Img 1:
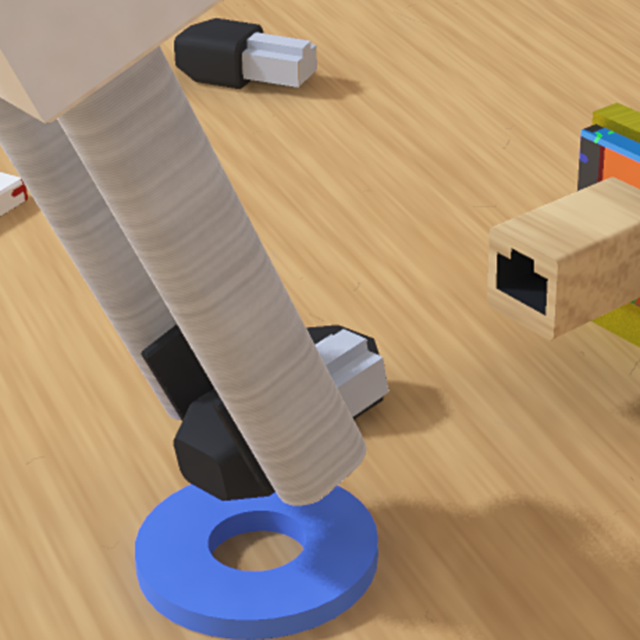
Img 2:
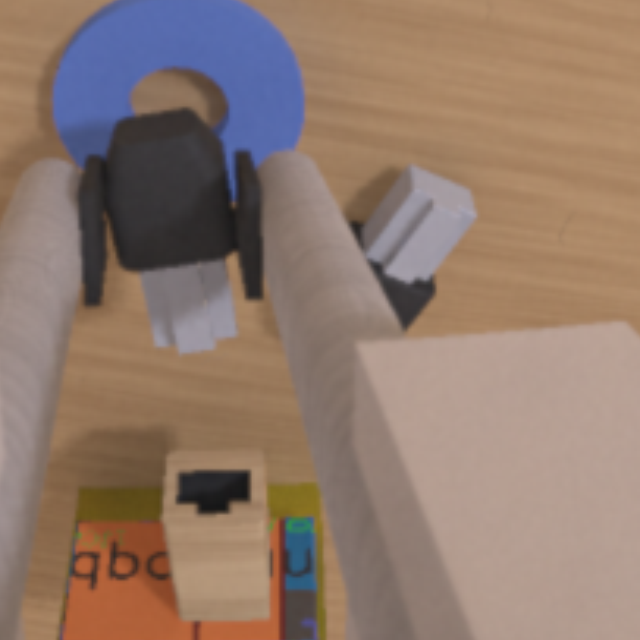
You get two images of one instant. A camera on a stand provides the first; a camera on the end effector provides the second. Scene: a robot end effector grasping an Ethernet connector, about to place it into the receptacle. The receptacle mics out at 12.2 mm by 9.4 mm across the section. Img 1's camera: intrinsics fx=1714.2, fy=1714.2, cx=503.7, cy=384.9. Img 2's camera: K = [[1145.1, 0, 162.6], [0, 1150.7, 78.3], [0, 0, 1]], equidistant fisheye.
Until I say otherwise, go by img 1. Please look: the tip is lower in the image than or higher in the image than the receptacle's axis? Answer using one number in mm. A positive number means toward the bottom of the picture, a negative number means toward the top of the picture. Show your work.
Tip at (360, 362), receptacle at (521, 283)
Gap along the axis ≈ 35.2 mm
Pushed straight in, it lands at (521, 289)
Its miss has a component of 5.1 px toward the bottom of the picture
Scale that way ≈ 5.92 px/mm
Offset = 5.1 / 5.92 = 0.9 mm
Final answer: +0.9
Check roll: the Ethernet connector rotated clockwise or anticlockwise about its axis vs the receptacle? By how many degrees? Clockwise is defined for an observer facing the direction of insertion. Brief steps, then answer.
Across its tip, its midline runs from (356, 339) to (364, 385)
Matched to the receptacle, that would run from (358, 339) to (363, 384)
So it's rolled about 4° anticlockwise
Final answer: anticlockwise, 4°
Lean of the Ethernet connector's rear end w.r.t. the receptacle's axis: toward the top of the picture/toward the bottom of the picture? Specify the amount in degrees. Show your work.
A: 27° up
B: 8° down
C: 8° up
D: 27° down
Tip at (360, 362)
30 mm back along its center line: (216, 458)
If it were straight, that would be at (203, 434)
The difference has a component of 27.8 px toward the bottom of the picture
At about 6.82 px/mm, that's 27.8 / 6.82 = 4.1 mm
Its rear end leans asin(4.1 / 30) = 8° that way, so its tip points toward the top of the picture
Final answer: B
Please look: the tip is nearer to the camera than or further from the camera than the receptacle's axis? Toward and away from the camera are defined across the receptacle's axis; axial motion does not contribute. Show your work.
Img 1: tip at (360, 362), receptacle at (521, 283)
Img 2: tip at (196, 329), receptacle at (214, 486)
Let g be the gap along the axis, d the offset away from img 1's camera, and s the offset downward in img 1
s ≈ 0.9 mm
In img 1 it looks 28.0 mm out along the axis: 0.78 g + 0.62 d = 28.0
In img 2 it looks 0.2 mm across the axis (right is positive): 0.84 d - 0.53 s = 0.2
Solving: g = 35.3 mm, d = 0.8 mm
Final answer: further
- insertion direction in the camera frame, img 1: [0.72, -0.36, 0.59]
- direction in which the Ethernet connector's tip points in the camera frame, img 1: [0.66, -0.48, 0.58]
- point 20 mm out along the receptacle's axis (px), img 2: (204, 405)
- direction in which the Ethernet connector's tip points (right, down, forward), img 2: [0.18, 0.90, 0.41]
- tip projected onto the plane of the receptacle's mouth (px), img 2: (214, 481)
